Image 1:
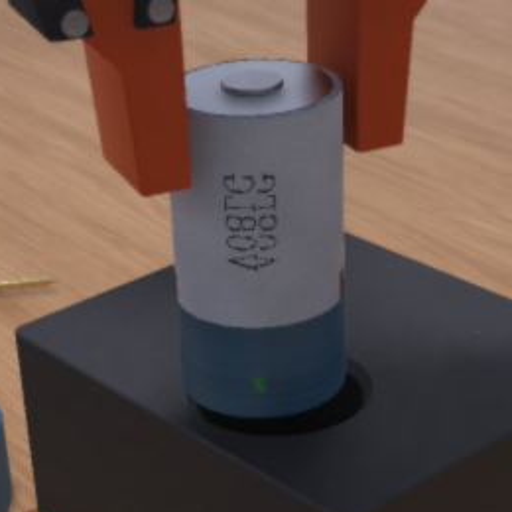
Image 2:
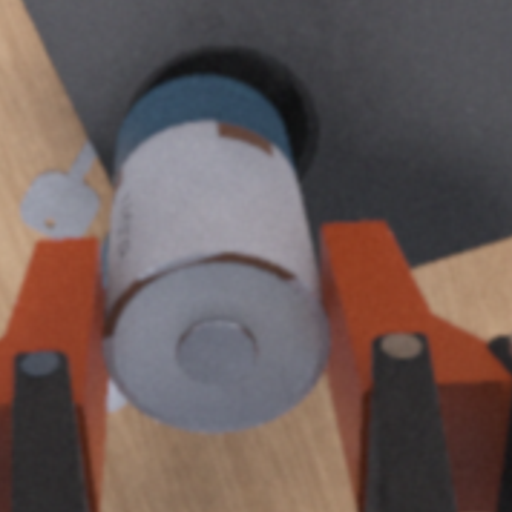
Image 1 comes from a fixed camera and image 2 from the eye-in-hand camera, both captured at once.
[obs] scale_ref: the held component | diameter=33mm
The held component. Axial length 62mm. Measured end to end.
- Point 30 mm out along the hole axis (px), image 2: (229, 215)
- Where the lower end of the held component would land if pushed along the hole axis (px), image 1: (264, 395)
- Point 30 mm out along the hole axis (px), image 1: (274, 254)
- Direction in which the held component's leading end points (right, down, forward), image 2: [0.00, -0.51, 0.86]
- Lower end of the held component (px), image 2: (201, 153)
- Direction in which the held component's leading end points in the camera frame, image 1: [0.06, 0.85, 0.53]
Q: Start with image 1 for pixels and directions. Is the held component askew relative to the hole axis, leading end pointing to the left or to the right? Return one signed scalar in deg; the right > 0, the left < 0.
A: 0.0
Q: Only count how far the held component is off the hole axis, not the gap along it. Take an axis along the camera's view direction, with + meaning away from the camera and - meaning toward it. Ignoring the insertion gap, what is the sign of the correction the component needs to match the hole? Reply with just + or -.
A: +
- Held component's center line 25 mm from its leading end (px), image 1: (259, 265)
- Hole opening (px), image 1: (279, 388)
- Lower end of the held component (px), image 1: (263, 377)
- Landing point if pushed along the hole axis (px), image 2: (201, 144)
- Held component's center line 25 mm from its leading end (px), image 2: (206, 220)
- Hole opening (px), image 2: (220, 136)
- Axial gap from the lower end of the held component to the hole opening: 4.1 mm
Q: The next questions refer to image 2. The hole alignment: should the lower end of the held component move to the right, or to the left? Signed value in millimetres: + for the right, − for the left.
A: 4.0
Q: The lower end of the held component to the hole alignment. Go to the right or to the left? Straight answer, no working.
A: Right
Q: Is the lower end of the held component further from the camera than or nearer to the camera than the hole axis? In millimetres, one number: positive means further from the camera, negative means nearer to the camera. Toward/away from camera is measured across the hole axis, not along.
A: 1.1
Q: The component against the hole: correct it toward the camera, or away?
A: toward the camera
